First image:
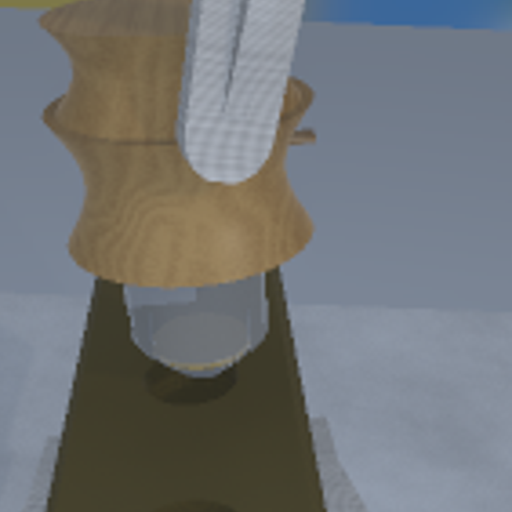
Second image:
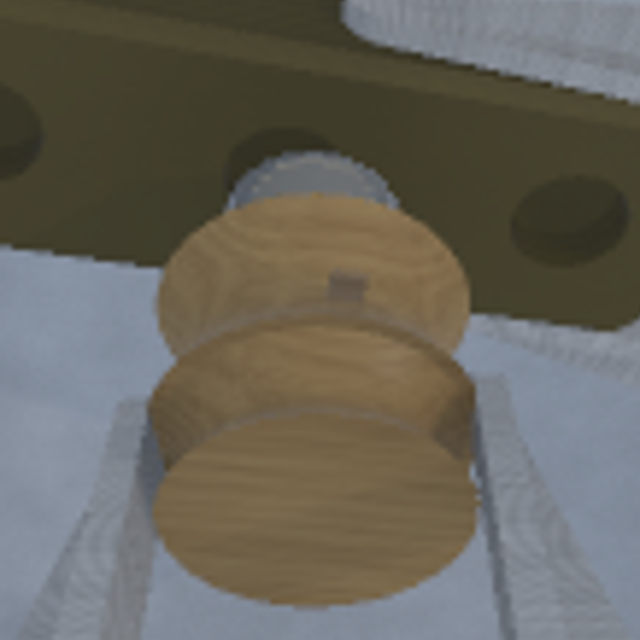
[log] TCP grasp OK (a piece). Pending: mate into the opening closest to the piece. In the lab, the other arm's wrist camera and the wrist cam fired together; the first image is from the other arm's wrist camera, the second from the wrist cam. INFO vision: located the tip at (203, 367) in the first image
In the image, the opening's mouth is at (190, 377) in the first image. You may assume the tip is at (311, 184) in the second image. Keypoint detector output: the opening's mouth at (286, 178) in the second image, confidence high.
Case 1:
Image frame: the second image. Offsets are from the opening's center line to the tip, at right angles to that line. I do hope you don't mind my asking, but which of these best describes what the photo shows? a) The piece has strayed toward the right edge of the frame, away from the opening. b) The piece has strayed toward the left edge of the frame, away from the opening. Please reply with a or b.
a
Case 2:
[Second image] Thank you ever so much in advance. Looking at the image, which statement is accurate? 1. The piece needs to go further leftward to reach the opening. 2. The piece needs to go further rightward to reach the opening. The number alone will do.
1
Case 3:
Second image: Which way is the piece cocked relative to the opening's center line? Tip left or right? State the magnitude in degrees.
0.1 degrees right
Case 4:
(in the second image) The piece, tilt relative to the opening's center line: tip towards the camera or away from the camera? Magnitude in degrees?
0.0 degrees
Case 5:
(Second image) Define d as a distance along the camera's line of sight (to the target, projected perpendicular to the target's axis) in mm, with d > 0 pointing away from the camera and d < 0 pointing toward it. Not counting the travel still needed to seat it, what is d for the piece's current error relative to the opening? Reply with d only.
-2.0
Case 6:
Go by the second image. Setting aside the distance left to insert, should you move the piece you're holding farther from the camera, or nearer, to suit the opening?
Farther
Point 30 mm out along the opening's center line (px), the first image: (174, 221)
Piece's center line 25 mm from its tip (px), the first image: (191, 234)
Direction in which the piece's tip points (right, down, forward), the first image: [0.06, 0.79, 0.60]
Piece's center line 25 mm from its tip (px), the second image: (313, 311)
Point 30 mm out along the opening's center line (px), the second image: (286, 330)
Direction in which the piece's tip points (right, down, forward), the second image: [-0.03, -0.76, 0.65]
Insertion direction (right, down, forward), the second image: [-0.04, -0.76, 0.65]
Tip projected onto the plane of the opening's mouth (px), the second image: (311, 167)
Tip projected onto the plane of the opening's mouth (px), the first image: (205, 385)
